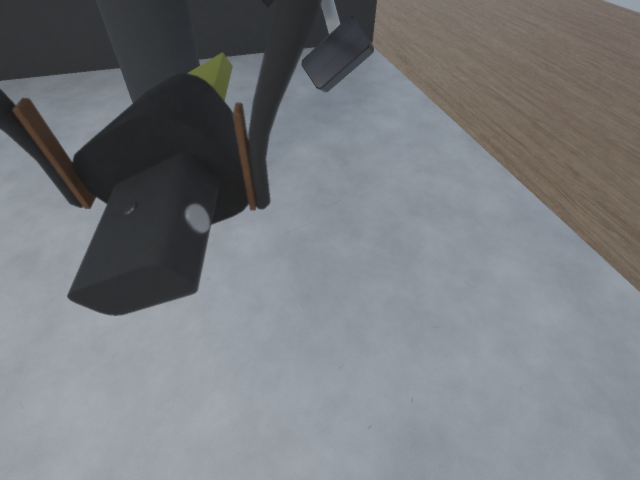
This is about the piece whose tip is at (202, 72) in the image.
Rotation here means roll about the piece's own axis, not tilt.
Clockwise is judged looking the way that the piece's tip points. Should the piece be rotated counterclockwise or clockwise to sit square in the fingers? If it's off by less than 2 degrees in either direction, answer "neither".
clockwise

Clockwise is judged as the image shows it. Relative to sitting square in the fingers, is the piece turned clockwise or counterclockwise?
counterclockwise
